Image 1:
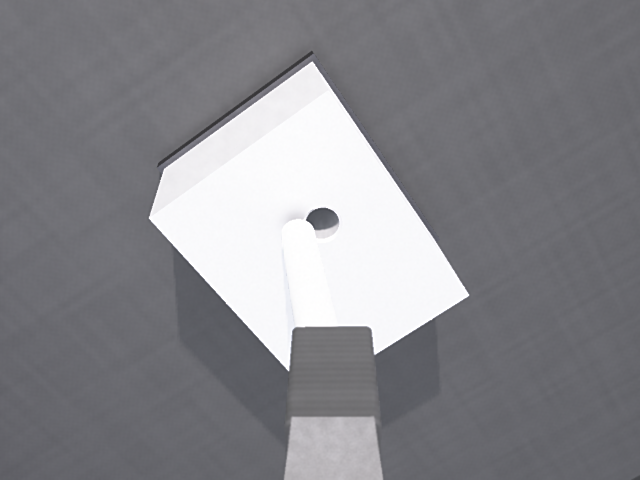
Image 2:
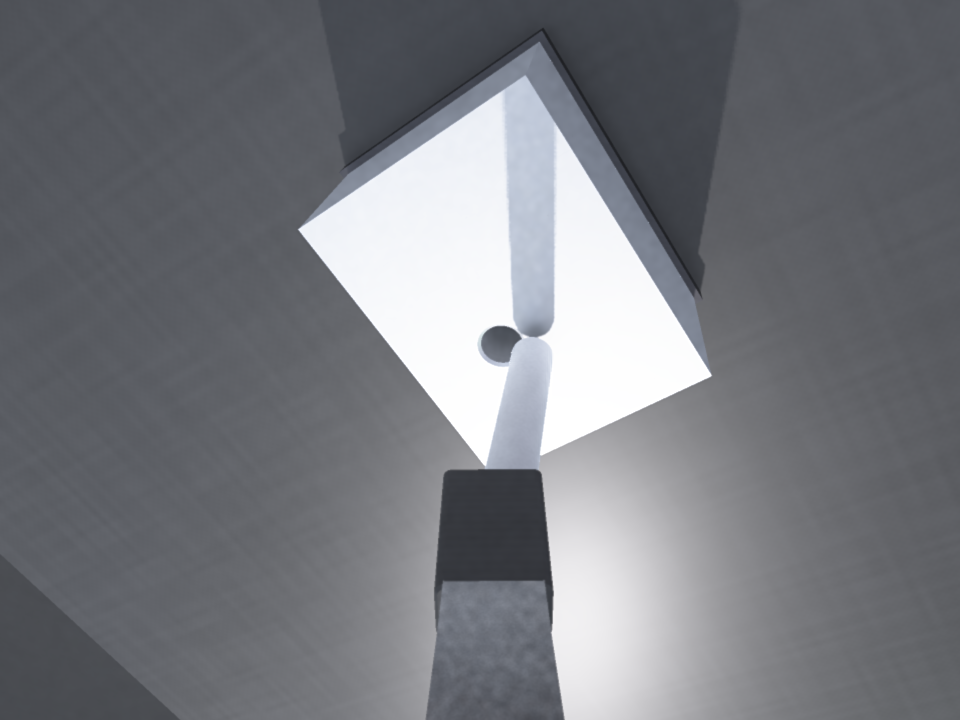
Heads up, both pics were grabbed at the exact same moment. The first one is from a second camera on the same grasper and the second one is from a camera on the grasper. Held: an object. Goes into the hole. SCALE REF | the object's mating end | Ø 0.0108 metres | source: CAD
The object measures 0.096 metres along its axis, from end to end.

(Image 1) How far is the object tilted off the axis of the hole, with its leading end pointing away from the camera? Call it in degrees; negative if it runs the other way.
-2
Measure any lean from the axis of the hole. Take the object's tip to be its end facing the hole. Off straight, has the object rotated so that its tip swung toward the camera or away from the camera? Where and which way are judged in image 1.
Toward the camera
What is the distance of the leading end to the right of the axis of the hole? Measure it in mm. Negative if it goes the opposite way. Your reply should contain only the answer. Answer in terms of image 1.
-8.5
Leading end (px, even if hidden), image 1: (297, 233)
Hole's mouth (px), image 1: (322, 224)
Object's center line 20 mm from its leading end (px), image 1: (303, 264)
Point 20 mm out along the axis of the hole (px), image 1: (330, 251)
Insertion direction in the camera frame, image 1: [-0.11, -0.43, 0.90]
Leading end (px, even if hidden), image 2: (532, 354)
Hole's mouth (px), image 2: (501, 345)
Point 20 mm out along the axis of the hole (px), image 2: (492, 385)
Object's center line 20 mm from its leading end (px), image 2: (525, 392)
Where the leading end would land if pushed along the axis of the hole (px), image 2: (534, 345)
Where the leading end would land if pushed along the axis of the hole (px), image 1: (296, 227)
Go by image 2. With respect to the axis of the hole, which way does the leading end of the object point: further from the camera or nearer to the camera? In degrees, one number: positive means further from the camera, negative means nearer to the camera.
2
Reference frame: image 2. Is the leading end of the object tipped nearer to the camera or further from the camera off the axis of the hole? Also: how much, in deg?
Further, 2°
